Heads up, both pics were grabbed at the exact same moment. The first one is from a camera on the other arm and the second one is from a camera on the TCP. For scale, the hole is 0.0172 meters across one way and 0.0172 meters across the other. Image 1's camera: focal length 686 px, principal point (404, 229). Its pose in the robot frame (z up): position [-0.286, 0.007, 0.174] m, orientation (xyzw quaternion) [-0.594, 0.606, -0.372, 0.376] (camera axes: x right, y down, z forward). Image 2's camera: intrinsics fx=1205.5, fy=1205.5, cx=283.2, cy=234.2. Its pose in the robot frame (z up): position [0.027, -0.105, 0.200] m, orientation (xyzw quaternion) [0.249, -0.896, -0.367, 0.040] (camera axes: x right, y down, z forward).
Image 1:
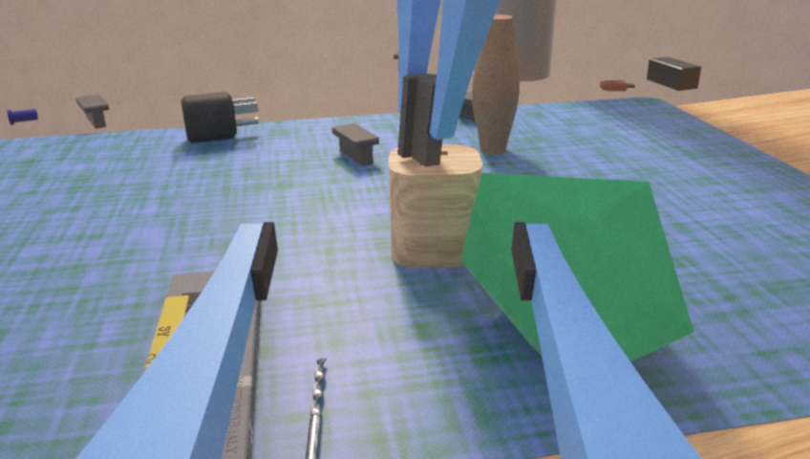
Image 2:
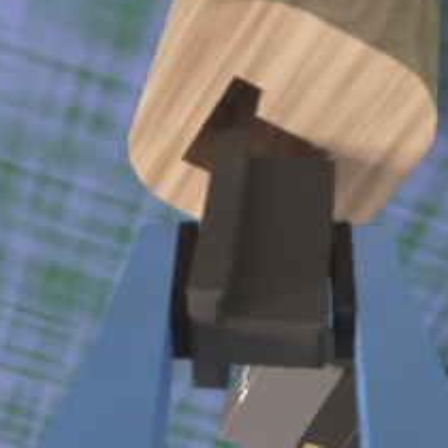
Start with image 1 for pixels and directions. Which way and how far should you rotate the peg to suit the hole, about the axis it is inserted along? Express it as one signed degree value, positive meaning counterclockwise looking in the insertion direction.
-28.8°
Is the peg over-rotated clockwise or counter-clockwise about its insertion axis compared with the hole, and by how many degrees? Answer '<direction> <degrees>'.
counter-clockwise 28.8
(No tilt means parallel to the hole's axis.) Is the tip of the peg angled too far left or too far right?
Too far left
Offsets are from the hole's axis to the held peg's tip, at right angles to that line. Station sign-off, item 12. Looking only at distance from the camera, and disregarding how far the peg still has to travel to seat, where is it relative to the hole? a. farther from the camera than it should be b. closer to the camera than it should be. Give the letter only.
b
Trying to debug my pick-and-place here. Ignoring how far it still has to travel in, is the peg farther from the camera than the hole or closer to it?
Closer
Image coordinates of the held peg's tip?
(422, 160)
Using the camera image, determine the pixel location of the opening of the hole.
(429, 158)
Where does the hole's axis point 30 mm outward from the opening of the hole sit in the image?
(429, 89)
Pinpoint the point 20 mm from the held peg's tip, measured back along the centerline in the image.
(426, 114)
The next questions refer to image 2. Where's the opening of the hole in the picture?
(261, 146)
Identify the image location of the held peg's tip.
(278, 176)
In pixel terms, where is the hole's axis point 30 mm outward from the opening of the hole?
(231, 301)
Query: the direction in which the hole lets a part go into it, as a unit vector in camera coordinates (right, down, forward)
[0.11, -0.68, 0.73]
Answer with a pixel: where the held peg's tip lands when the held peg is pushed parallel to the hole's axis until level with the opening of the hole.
(279, 173)
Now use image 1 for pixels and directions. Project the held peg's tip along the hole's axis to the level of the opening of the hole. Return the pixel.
(422, 161)
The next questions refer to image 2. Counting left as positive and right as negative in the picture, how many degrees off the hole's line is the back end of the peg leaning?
-1.6°
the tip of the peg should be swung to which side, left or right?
right
